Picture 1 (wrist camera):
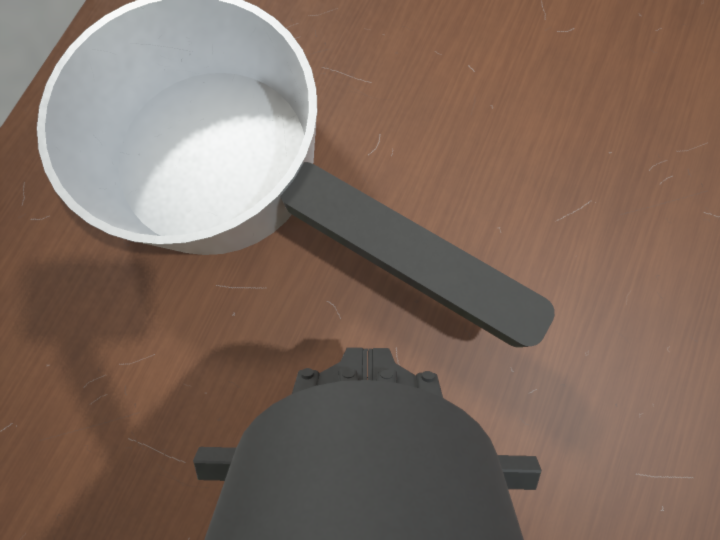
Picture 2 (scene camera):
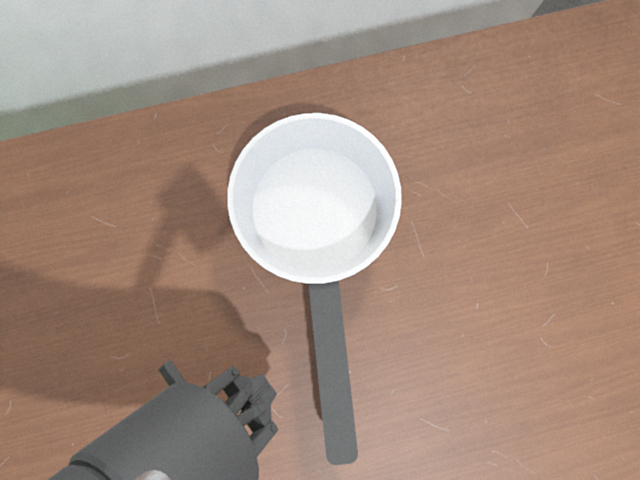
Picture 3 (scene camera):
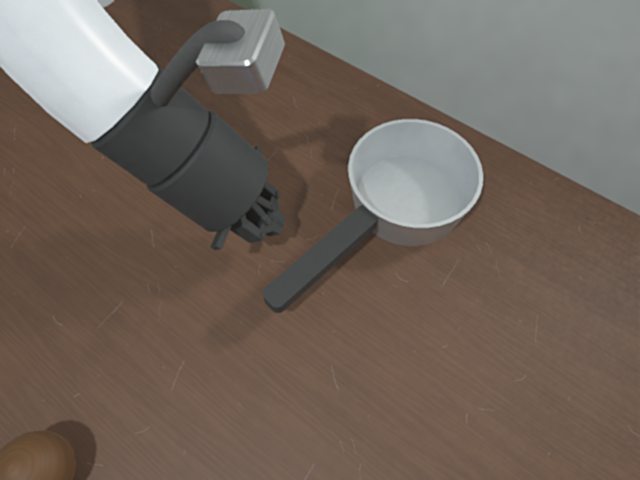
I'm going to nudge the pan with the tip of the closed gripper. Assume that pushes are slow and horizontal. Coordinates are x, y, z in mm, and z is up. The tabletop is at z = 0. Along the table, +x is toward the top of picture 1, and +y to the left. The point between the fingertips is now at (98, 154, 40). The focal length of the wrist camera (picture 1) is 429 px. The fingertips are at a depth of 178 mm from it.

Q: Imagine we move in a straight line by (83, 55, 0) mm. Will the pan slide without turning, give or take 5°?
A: Yes.

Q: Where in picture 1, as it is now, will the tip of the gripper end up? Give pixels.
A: (247, 176)

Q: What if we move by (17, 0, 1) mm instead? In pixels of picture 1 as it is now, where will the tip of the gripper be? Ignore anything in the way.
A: (367, 320)

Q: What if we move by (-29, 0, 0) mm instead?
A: (368, 435)
